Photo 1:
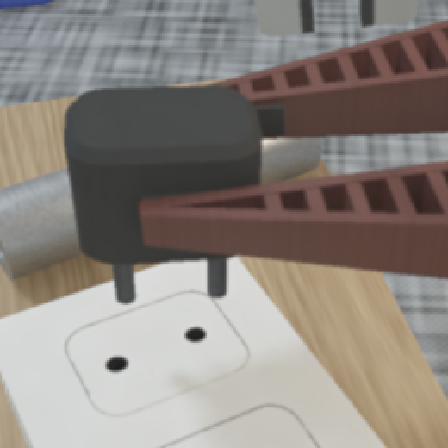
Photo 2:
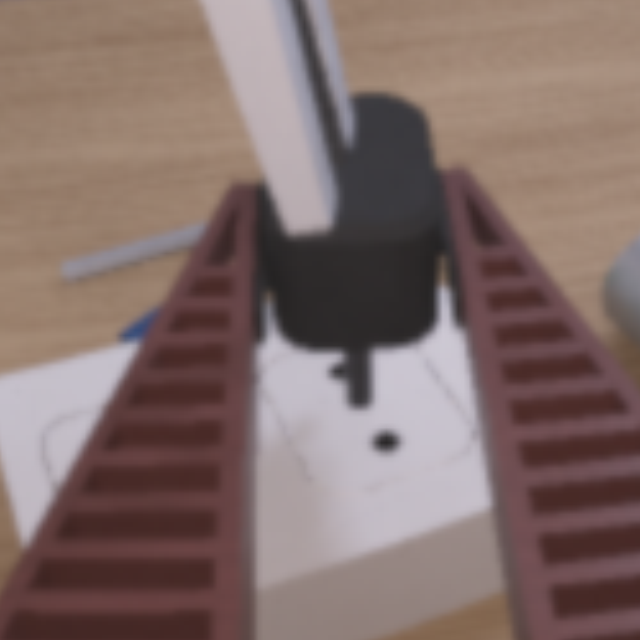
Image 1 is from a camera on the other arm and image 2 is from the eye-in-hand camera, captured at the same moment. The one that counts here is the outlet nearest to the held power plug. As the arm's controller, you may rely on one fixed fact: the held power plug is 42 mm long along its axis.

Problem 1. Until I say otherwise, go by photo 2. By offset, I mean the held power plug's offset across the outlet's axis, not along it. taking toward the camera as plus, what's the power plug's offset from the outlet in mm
+4.8 mm
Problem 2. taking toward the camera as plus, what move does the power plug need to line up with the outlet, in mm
-4.8 mm
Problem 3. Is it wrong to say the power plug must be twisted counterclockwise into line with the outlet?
No
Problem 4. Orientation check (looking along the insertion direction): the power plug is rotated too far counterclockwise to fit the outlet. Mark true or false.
False
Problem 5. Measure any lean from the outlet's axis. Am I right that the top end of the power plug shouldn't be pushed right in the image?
Yes
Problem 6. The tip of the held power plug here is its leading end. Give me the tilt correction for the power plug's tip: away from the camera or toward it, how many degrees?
Toward the camera, 3°
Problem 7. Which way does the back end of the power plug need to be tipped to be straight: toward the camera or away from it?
The back end needs to be tipped away from the camera.
